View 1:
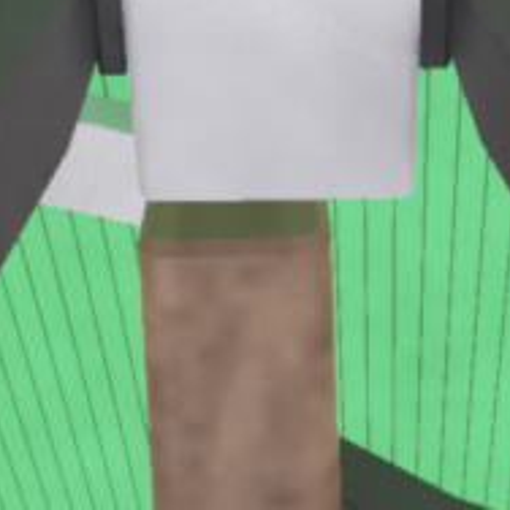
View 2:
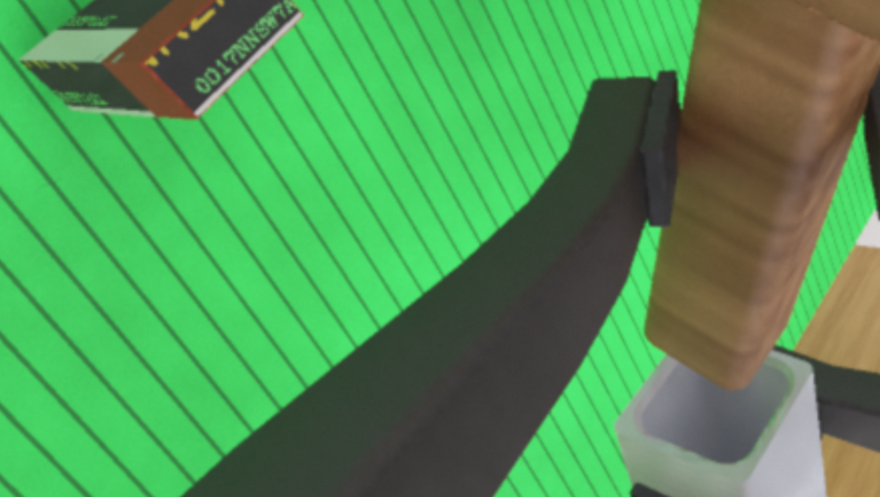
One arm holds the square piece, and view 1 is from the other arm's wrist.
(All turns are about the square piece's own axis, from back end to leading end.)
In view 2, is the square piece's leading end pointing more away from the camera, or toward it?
Away

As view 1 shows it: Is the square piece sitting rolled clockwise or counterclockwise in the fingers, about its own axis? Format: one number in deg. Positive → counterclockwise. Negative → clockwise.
+29
